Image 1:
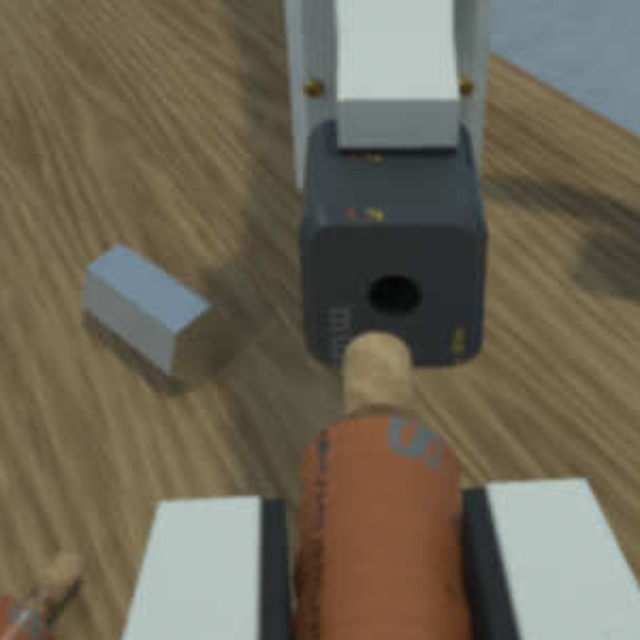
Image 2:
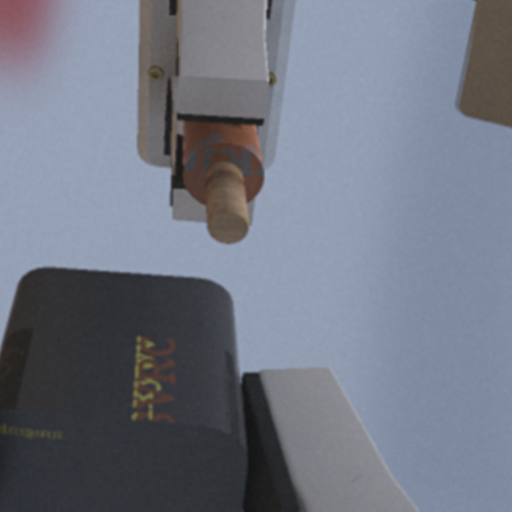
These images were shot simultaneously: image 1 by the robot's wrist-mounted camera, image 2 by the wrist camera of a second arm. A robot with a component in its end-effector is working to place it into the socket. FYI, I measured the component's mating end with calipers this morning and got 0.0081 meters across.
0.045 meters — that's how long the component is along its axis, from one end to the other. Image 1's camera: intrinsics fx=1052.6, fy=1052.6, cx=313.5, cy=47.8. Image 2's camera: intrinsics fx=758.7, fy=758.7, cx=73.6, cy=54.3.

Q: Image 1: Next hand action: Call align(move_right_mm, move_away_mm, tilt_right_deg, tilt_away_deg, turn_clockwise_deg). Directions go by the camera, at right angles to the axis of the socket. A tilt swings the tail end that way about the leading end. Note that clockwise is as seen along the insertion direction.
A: align(2.6, 17.8, 0, 0, 0)
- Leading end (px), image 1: (377, 356)
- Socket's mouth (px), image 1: (394, 296)
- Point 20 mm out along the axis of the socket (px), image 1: (398, 392)
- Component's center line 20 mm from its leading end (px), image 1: (379, 494)
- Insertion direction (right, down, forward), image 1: [0.04, -0.46, 0.89]
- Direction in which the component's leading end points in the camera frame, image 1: [0.04, -0.46, 0.89]
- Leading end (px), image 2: (228, 228)
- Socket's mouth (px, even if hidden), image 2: (127, 332)
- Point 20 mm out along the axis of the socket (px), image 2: (134, 249)
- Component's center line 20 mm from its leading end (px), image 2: (223, 169)
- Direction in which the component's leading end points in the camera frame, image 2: [-0.12, 0.43, -0.89]
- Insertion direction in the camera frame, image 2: [-0.12, 0.43, -0.89]
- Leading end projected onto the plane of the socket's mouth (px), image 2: (239, 356)
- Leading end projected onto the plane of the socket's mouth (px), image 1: (374, 202)
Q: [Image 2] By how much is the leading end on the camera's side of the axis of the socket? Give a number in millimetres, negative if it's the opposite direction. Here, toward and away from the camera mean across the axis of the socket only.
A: -3.9
